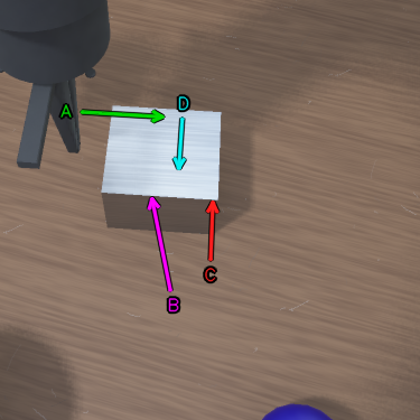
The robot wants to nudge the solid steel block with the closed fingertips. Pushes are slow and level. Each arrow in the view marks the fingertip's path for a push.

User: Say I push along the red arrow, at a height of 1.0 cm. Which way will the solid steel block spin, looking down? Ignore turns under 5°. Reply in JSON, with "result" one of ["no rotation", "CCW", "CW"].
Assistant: {"result": "CCW"}
